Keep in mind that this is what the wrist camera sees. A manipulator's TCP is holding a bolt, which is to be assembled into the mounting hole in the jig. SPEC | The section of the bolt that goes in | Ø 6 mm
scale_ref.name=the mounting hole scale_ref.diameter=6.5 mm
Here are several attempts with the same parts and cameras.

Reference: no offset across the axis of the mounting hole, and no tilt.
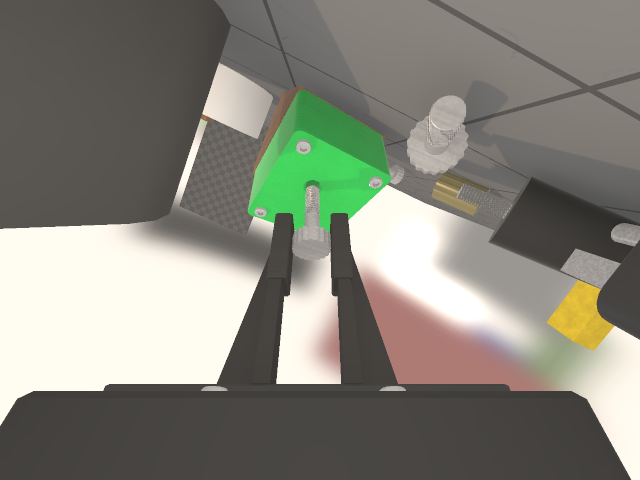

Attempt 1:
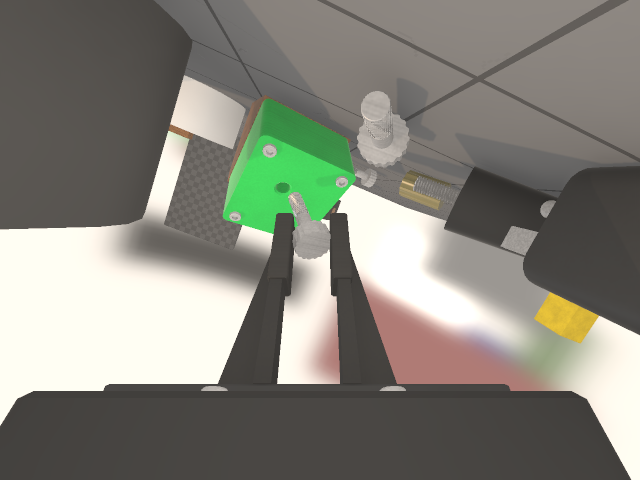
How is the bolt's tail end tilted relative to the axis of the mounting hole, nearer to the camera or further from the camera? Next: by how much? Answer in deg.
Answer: 9° nearer
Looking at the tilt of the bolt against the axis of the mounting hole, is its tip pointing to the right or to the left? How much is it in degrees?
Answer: 12° left
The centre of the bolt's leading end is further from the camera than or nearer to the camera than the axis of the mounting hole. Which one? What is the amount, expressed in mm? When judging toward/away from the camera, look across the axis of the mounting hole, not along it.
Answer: 2 mm nearer
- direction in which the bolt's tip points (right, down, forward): [-0.29, -0.67, 0.68]
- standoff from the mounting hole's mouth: 7 mm

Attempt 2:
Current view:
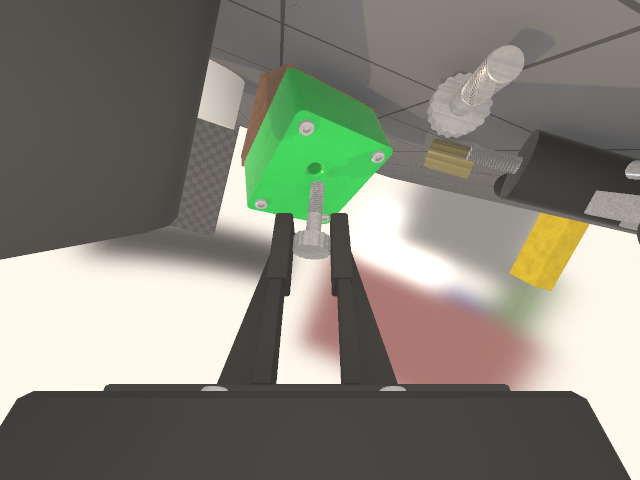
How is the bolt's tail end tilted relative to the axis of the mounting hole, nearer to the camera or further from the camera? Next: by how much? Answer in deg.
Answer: 5° further
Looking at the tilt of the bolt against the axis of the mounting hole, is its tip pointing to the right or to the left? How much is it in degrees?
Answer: 16° right
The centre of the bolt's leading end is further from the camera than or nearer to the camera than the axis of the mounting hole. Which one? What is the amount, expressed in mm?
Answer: 4 mm further
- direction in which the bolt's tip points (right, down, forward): [0.08, -0.90, 0.42]
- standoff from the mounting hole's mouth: 5 mm

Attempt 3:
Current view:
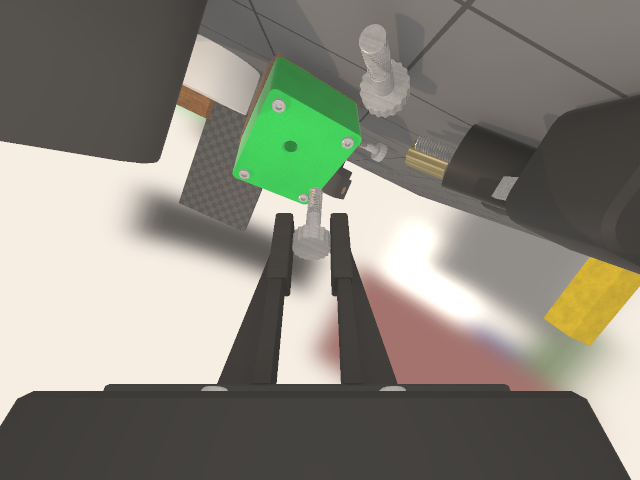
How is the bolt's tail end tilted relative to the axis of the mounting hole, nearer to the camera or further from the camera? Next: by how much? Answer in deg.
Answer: 3° nearer
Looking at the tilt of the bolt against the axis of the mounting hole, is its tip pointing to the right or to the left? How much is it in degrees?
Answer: 3° right
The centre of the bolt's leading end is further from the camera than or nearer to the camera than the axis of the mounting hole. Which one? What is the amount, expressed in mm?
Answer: 3 mm further
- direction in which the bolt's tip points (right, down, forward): [0.05, -0.79, 0.62]
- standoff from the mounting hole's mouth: 25 mm

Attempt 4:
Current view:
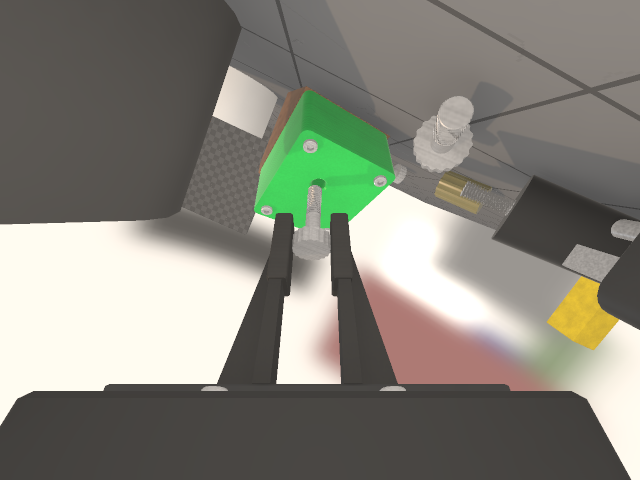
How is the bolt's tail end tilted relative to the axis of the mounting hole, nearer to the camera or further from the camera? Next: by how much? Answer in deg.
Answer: 1° further
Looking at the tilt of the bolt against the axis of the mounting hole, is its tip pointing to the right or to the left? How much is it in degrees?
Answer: 2° right
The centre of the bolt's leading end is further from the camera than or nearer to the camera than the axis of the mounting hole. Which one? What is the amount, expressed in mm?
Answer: 2 mm nearer
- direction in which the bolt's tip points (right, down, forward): [0.04, -0.83, 0.56]
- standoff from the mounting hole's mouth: 4 mm

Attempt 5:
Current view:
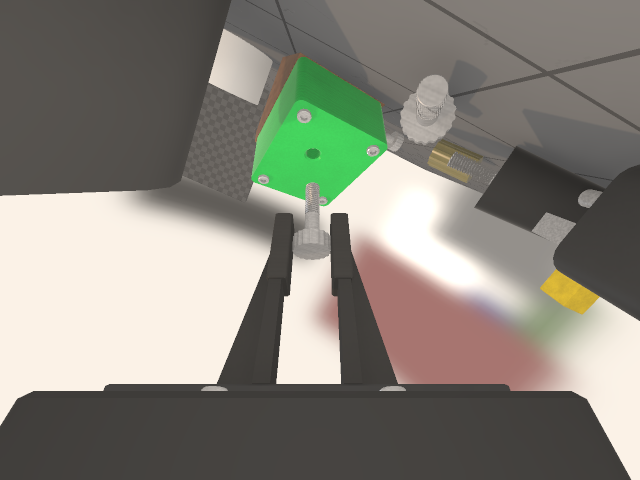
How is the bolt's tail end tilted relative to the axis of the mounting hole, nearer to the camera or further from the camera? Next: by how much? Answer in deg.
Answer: 0°
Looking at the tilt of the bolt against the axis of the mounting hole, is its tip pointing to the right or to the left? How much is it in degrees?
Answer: 0°
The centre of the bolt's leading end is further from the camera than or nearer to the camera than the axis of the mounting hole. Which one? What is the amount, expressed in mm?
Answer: 0 mm
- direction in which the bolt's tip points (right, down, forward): [0.00, -0.88, 0.48]
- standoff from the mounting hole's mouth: 18 mm

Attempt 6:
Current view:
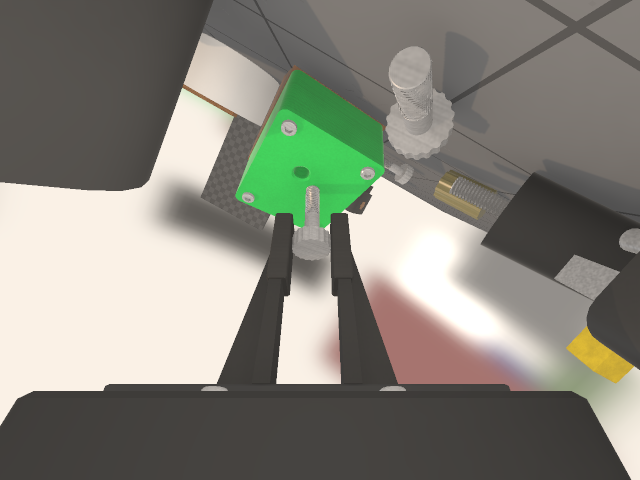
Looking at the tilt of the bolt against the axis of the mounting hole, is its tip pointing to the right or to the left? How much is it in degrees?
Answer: 6° left
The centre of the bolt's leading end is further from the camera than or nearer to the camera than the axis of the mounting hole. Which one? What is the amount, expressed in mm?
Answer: 7 mm further
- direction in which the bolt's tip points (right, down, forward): [0.00, -0.82, 0.57]
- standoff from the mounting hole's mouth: 1 mm

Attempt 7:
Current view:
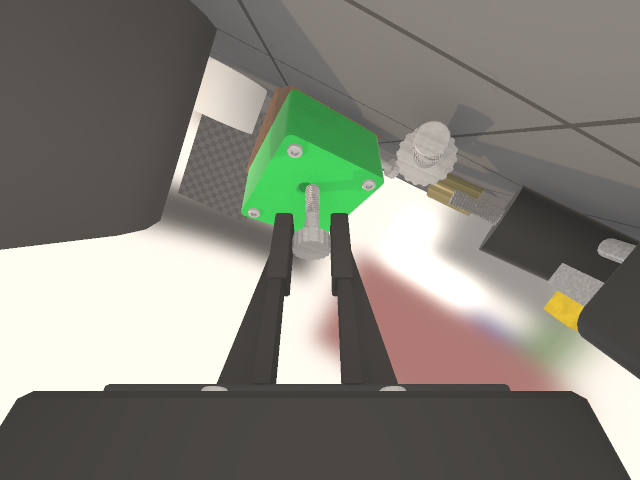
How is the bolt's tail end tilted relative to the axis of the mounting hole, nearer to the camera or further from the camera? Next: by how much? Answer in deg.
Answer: 0°
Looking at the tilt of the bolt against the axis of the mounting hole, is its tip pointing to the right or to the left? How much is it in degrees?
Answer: 0°
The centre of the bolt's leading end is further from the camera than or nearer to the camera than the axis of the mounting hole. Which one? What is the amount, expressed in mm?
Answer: 1 mm nearer
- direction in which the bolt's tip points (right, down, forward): [0.00, -0.85, 0.53]
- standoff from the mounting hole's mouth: 0 mm
